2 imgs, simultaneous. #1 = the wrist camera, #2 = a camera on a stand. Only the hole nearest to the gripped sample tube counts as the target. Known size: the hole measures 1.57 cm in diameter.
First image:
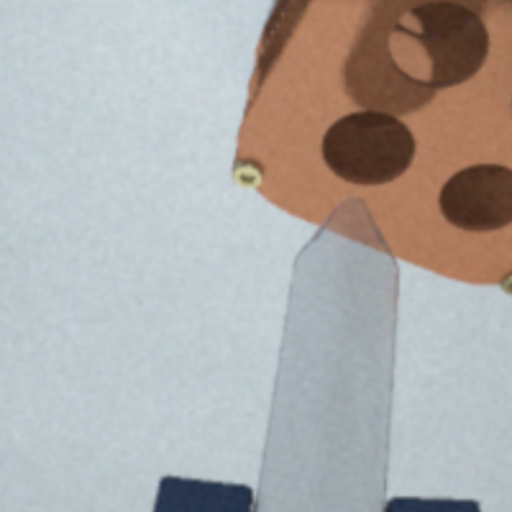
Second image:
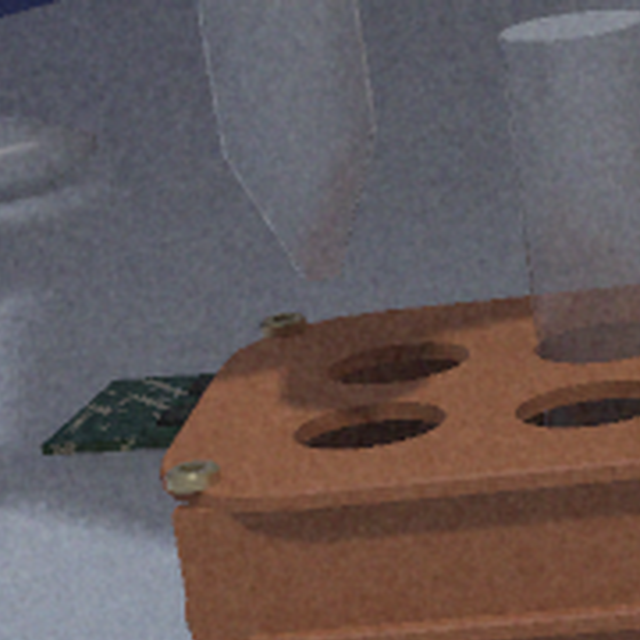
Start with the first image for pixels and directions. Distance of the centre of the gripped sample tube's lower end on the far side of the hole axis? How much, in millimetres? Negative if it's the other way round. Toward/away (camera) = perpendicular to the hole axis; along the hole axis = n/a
-1.4
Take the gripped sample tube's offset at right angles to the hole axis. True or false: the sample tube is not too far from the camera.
True
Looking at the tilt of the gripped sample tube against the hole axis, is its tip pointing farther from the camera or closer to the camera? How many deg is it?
4° closer
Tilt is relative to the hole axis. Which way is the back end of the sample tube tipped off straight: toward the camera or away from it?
The back end is tipped away from the camera.
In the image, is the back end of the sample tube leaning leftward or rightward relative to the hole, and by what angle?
Leftward, 2°
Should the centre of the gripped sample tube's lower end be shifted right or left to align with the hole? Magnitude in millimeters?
2.2 mm right
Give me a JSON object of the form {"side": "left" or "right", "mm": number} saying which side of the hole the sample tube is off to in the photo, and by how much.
{"side": "left", "mm": 2.2}
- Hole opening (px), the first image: [368, 149]
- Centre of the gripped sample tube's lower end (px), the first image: [353, 204]
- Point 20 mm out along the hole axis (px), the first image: [366, 230]
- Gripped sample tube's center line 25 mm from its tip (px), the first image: [339, 336]
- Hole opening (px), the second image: [369, 425]
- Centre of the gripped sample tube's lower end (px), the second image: [322, 274]
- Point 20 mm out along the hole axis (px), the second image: [341, 229]
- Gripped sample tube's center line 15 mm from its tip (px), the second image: [297, 126]
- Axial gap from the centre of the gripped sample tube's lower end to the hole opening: 15.7 mm
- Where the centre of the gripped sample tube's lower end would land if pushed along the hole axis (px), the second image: [344, 427]
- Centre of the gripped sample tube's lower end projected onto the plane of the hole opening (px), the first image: [355, 142]
